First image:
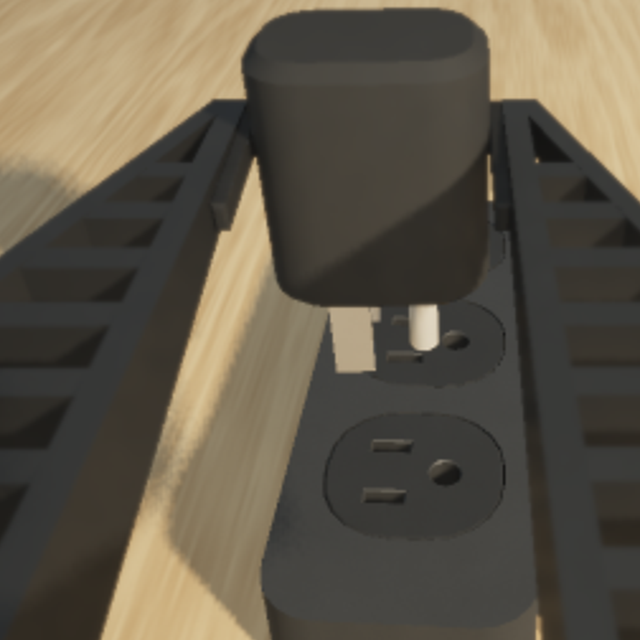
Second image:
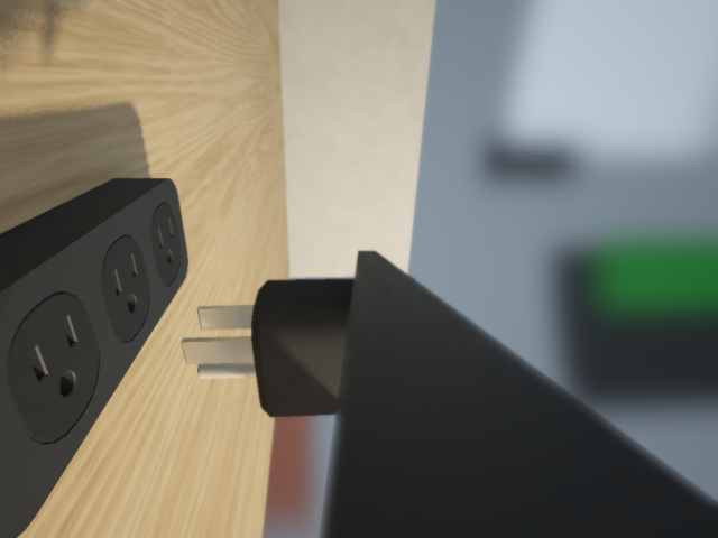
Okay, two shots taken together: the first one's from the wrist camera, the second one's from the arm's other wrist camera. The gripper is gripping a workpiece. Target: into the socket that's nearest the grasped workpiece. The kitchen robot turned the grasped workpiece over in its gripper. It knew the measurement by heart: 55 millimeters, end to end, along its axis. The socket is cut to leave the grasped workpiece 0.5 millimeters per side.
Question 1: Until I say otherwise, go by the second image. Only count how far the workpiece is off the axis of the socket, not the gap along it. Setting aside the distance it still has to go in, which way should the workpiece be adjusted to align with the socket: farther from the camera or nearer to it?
Farther
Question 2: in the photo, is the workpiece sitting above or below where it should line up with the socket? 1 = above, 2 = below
1
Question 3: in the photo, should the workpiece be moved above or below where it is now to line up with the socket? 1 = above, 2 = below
2
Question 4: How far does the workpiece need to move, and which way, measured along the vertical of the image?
2.3 mm toward the bottom
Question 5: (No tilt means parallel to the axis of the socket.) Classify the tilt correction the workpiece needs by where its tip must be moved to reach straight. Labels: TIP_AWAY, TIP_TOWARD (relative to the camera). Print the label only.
TIP_TOWARD
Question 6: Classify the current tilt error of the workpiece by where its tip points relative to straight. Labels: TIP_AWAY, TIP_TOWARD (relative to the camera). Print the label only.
TIP_AWAY
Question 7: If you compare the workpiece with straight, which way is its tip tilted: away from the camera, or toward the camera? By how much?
Away from the camera, 2 degrees
